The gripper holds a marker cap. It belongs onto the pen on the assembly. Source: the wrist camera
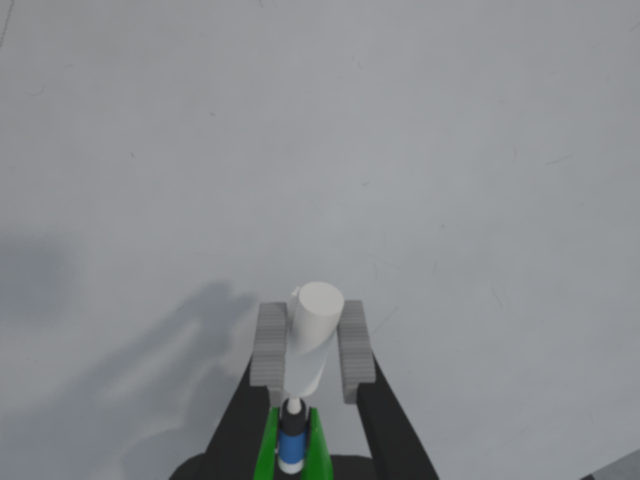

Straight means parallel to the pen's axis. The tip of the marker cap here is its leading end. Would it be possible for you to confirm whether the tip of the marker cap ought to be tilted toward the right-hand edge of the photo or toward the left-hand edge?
It ought to be tilted toward the right-hand edge.

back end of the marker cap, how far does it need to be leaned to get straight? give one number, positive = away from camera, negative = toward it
+4°

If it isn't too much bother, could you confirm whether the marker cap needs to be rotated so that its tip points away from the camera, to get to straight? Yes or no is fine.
No

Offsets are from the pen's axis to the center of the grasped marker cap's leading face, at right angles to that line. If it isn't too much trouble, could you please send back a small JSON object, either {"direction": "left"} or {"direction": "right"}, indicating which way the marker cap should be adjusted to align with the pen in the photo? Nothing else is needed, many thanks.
{"direction": "left"}
